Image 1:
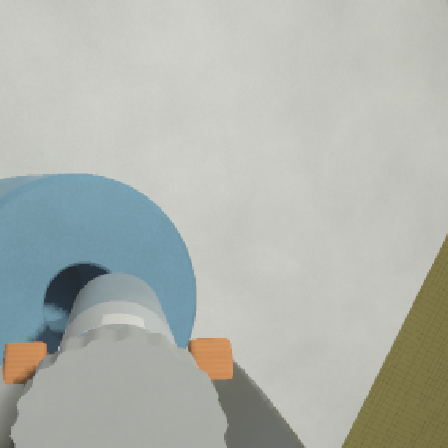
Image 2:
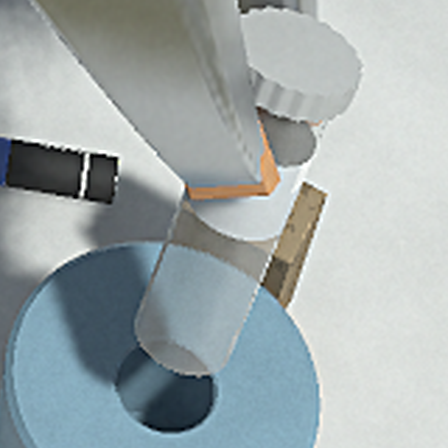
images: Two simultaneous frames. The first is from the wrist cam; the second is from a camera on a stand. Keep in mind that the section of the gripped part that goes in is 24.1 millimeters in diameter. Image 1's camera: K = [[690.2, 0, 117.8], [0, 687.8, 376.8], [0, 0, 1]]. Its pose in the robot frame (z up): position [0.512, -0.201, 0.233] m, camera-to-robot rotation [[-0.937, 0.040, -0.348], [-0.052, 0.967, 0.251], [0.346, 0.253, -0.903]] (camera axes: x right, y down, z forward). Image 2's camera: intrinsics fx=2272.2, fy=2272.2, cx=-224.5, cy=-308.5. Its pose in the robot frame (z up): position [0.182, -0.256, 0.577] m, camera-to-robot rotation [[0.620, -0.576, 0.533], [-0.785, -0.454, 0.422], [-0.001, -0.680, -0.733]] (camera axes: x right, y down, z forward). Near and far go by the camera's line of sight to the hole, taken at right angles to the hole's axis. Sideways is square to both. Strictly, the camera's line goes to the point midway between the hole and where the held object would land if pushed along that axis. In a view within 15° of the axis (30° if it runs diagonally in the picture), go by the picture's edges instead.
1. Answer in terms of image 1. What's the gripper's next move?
Swing the gripped part's back end 10 deg up in the image and 17 deg away from the camera, pivoting on its tip. Move the gripped part 1.2 mm down in the image. Then slide it straight in.
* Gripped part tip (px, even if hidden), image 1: (116, 317)
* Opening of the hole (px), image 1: (84, 305)
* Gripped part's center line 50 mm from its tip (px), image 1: (118, 365)
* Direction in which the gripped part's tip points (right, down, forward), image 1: [-0.01, -0.27, 0.96]
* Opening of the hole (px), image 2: (165, 385)
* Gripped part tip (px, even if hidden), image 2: (181, 340)
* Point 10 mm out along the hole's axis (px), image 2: (170, 366)
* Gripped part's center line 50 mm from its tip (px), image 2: (241, 189)
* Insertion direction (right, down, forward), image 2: [0.00, 0.68, 0.73]
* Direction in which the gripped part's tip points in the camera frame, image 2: [-0.19, 0.85, 0.50]
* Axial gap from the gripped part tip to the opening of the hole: 26.4 mm
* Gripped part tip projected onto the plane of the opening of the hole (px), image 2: (167, 389)
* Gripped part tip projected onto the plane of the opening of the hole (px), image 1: (86, 301)
